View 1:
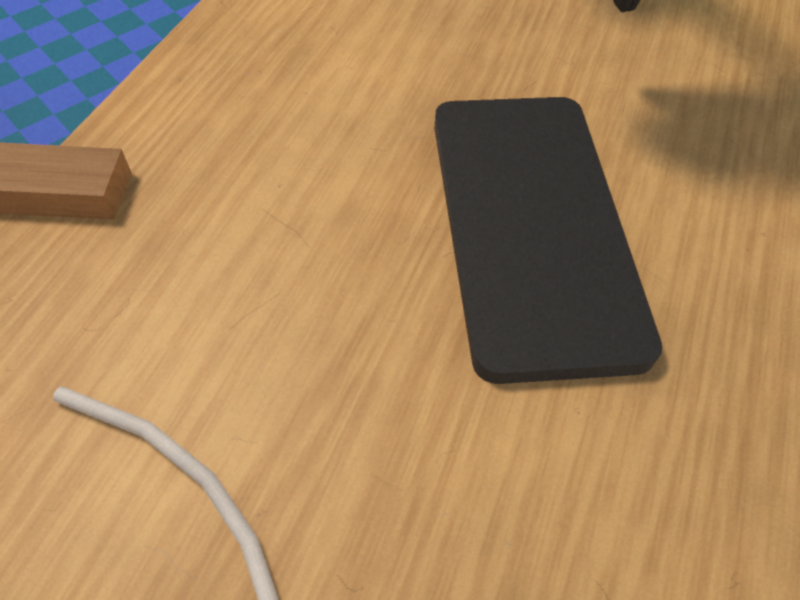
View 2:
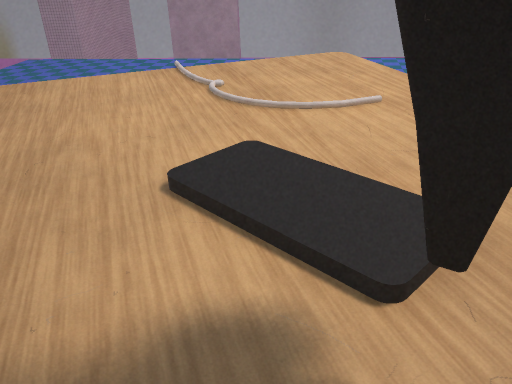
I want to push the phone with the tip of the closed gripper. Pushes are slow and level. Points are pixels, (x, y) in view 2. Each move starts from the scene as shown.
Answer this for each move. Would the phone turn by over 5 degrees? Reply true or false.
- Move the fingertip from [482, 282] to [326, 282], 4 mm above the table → true
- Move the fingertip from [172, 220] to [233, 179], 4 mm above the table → true
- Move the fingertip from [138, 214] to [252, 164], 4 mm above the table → true
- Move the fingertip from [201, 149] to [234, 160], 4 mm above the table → false
